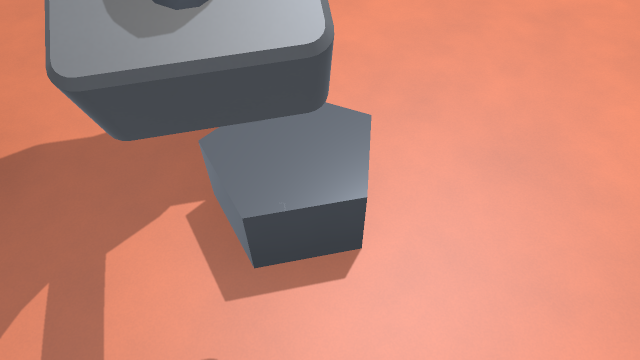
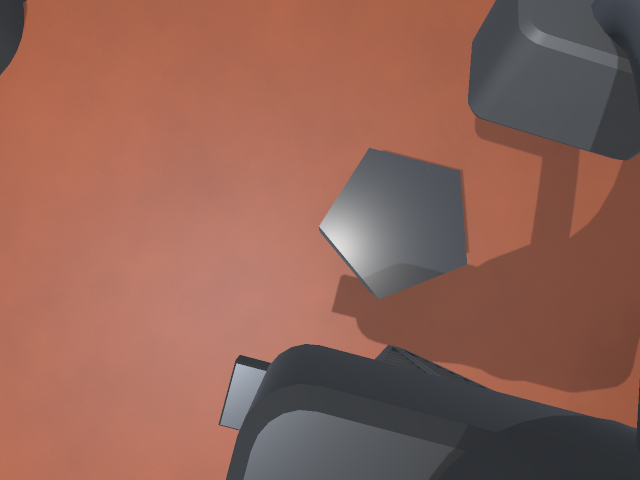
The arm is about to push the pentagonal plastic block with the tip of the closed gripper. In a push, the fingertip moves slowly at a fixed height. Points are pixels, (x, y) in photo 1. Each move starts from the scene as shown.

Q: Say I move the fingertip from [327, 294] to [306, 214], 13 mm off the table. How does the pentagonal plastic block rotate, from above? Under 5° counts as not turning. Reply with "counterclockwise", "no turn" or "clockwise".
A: no turn

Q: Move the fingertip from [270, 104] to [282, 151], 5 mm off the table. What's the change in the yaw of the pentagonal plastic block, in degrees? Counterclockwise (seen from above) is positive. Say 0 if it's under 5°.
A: 0

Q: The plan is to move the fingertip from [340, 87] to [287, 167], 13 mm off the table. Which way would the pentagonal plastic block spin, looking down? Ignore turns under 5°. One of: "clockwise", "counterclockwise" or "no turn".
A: counterclockwise
